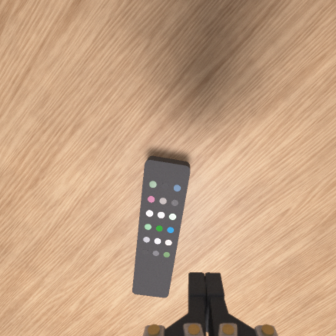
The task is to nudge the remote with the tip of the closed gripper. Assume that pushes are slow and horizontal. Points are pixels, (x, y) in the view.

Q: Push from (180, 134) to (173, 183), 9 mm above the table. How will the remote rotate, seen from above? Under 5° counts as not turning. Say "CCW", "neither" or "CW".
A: neither
